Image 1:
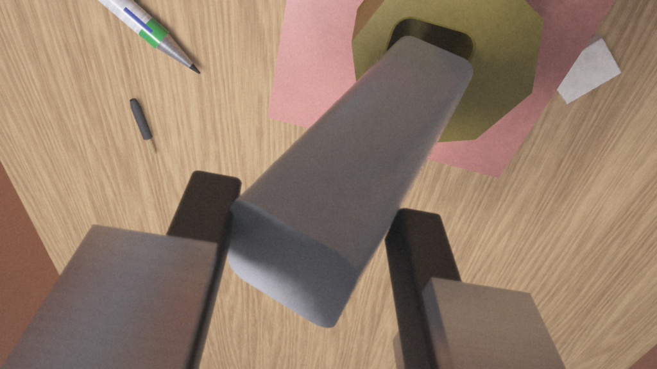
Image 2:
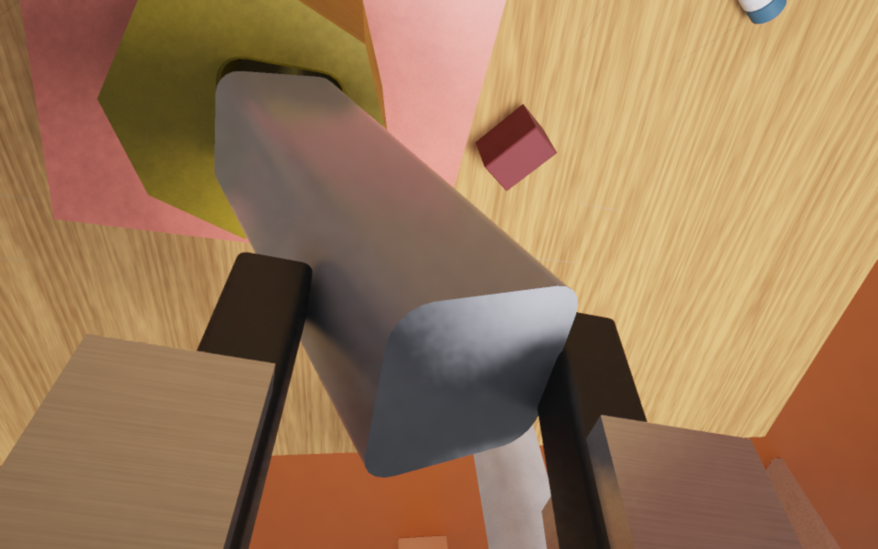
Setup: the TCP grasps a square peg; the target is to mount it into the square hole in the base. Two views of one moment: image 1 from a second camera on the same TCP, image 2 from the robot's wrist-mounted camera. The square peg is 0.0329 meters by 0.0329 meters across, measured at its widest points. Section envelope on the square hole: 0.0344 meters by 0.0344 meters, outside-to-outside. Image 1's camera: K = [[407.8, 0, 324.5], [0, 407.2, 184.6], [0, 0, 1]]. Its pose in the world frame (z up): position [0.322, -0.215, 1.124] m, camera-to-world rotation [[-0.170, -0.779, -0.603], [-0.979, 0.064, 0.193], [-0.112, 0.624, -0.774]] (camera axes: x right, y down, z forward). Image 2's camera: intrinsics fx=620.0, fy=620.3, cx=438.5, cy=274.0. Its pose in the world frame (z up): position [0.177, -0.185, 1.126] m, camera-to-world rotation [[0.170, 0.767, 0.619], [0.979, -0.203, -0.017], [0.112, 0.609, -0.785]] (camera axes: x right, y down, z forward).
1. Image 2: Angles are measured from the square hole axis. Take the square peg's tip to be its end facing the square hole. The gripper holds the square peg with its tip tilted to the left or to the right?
The tip is tilted to the left.
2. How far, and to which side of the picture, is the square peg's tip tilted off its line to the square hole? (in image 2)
19° to the left
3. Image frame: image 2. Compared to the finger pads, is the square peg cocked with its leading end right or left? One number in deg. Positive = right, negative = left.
-26
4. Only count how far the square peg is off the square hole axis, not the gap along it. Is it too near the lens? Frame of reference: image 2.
Yes
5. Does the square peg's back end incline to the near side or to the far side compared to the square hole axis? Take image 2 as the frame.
Near side
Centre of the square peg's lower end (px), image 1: [423, 83]
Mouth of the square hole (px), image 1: [423, 65]
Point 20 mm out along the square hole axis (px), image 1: [427, 85]
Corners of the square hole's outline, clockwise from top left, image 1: [398, 15], [479, 37], [444, 110], [373, 90]
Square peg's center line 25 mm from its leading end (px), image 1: [402, 111]
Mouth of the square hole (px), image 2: [280, 124]
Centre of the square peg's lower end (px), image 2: [276, 134]
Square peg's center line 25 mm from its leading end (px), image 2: [305, 170]
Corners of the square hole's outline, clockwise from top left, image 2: [220, 55], [346, 78], [331, 184], [217, 167]
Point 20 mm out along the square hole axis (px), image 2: [273, 155]
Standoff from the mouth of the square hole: 12.3 mm
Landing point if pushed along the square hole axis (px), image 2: [280, 116]
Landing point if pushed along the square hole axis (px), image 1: [420, 71]
